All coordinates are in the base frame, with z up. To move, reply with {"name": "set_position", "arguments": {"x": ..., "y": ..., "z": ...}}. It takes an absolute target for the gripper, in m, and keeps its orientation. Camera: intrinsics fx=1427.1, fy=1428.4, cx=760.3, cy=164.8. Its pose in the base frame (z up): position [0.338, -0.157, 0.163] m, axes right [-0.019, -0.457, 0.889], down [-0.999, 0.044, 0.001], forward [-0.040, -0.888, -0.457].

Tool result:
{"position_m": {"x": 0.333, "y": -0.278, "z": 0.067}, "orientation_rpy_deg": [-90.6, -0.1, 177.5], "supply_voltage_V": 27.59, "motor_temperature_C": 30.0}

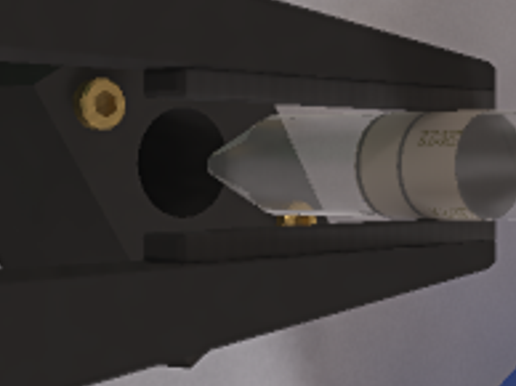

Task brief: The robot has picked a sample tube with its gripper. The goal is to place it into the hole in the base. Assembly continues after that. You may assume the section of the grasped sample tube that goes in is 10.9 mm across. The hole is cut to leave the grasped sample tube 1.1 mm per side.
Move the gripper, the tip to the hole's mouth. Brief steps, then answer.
Now at {"x": 0.333, "y": -0.278, "z": 0.067}
Move by {"x": 0.000, "y": -0.004, "z": -0.010}
x: 0.333 + 0.000 = 0.333
y: -0.278 - 0.004 = -0.282
z: 0.067 - 0.010 = 0.057
Answer: {"name": "set_position", "arguments": {"x": 0.333, "y": -0.282, "z": 0.057}}
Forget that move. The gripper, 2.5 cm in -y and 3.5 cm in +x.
{"name": "set_position", "arguments": {"x": 0.368, "y": -0.303, "z": 0.067}}
